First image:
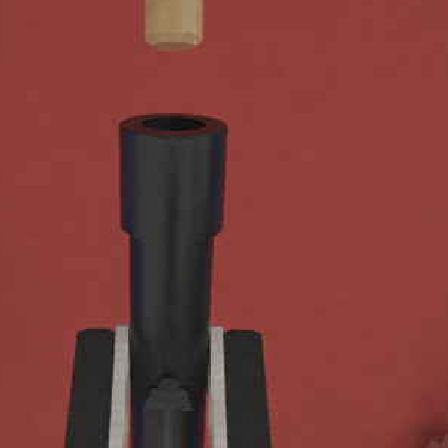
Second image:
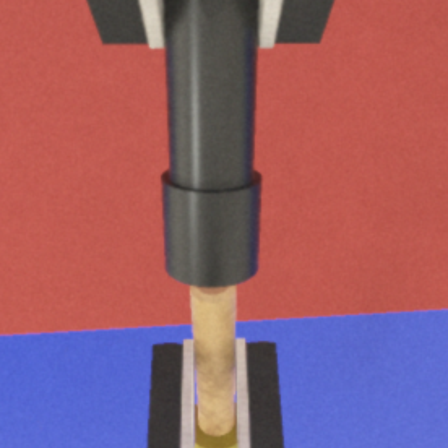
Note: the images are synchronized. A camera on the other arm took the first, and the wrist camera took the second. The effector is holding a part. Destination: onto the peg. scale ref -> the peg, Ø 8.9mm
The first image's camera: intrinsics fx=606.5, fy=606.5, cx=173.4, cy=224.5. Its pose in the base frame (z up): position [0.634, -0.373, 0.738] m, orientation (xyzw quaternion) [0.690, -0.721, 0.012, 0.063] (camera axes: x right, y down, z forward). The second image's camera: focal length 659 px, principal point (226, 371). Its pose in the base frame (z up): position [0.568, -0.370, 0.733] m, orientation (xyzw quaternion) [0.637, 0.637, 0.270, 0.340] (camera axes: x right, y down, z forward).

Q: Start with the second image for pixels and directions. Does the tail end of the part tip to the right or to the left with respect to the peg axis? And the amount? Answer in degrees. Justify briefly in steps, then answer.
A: Leading end at (211, 267)
30 mm back along its center line: (211, 71)
If it were straight, that would be at (207, 96)
The difference has a component of 5.2 px to the right
At about 7.41 px/mm, that's 5.2 / 7.41 = 0.7 mm
Its tail end leans asin(0.7 / 30) = 1° that way, so its leading end points to the left
Answer: 1° right
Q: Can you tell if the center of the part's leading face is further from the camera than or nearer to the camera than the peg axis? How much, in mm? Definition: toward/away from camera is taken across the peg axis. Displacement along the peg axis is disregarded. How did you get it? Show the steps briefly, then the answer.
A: The second image: leading end at (211, 267), peg at (212, 282)
The first image: leading end at (173, 123), peg at (173, 46)
Let g be the gap along the axis, d the offset away from the second image's camera, and s the offset to the right in the second image
s ≈ -0.1 mm
In the second image it looks 2.4 mm out along the axis: 0.72 g + 0.7 d = 2.4
In the first image it looks 10.5 mm out along the axis: 0.97 g + 0.22 d = 10.5
Solving: g = 13.1 mm, d = -10.0 mm
Answer: 10.0 mm nearer
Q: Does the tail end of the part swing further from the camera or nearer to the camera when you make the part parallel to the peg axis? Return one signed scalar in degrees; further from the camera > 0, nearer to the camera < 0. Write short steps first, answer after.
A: If it were straight, the part would be seen about 47° from end-on
It's seen about 65° from end-on
Its tail end leans 65 - 47 = 18° further from the camera, so its leading end points nearer to the camera
Answer: -18
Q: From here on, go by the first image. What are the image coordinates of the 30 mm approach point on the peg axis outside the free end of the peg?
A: (173, 237)
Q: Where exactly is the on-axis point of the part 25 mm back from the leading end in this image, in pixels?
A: (170, 282)
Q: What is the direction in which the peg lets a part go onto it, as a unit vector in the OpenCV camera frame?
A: [0.00, -1.00, -0.06]
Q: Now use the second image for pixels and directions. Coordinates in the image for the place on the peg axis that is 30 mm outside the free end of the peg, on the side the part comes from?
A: (209, 141)
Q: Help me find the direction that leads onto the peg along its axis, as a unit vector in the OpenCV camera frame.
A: [0.00, 0.62, 0.79]
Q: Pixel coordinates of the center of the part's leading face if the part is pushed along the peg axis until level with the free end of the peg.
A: (213, 321)
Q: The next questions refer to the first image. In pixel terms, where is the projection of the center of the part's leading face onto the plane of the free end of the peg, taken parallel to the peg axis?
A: (173, 29)
